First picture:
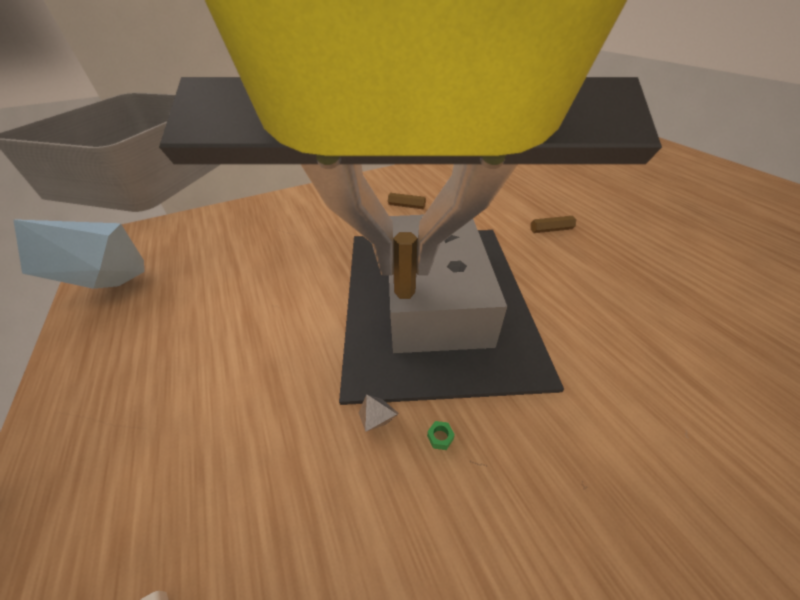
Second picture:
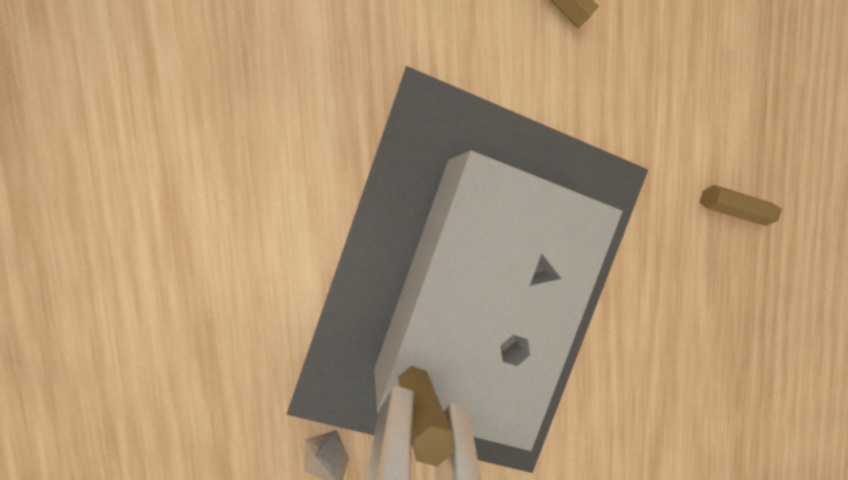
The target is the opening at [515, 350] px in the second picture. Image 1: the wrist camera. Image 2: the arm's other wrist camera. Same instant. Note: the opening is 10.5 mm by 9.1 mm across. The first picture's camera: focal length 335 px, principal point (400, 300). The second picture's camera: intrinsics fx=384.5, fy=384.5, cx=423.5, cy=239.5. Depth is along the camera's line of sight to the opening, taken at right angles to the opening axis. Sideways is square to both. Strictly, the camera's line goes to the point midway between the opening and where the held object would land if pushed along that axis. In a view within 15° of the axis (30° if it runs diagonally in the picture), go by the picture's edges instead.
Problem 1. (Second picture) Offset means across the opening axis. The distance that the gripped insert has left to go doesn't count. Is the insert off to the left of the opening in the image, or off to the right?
It's off to the left.

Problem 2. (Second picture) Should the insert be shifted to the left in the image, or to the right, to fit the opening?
It should be shifted to the right.
